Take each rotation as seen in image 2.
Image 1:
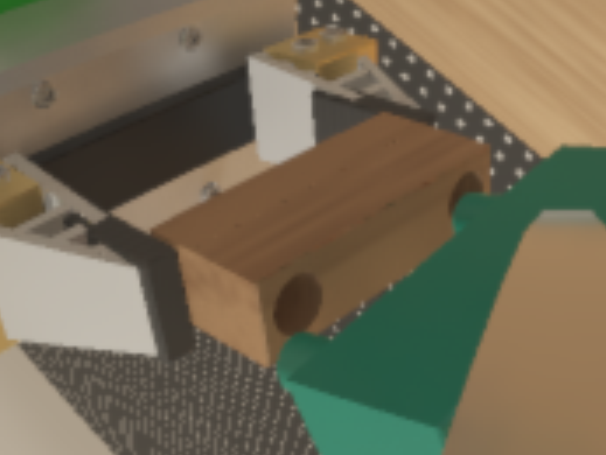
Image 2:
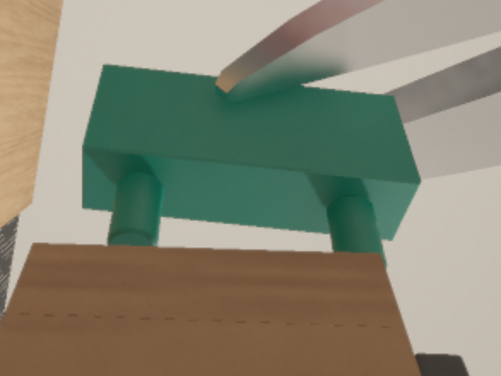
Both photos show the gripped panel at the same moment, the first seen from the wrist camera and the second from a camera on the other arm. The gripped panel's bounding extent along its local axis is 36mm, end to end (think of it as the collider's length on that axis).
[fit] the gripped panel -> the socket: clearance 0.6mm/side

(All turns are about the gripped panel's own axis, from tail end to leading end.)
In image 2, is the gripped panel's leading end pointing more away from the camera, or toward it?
toward

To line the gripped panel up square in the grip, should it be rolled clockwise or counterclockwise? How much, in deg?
counterclockwise, 6°
